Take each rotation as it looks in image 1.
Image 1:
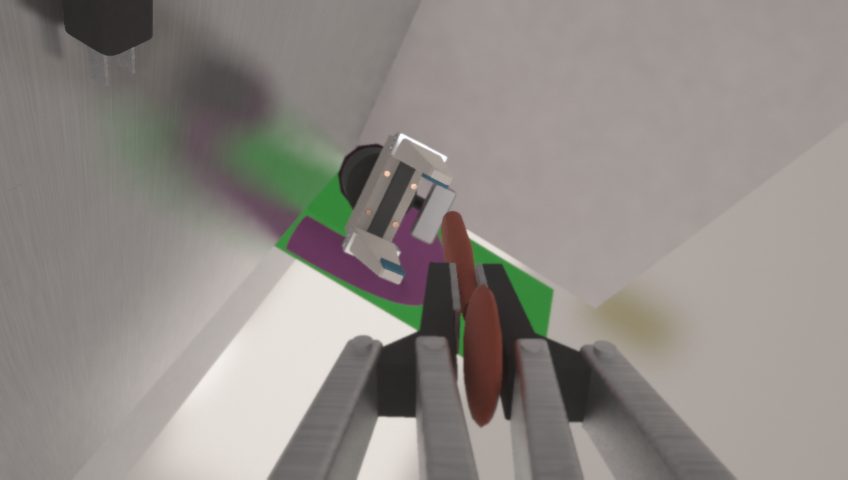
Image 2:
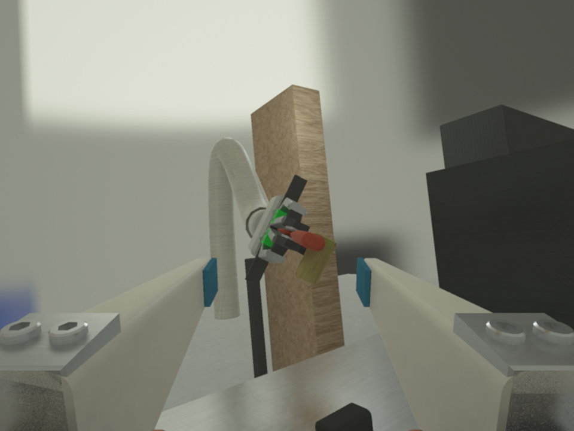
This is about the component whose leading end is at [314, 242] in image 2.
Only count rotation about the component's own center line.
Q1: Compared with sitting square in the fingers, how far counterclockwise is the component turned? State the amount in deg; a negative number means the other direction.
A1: -6.4

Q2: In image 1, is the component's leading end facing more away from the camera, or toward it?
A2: away
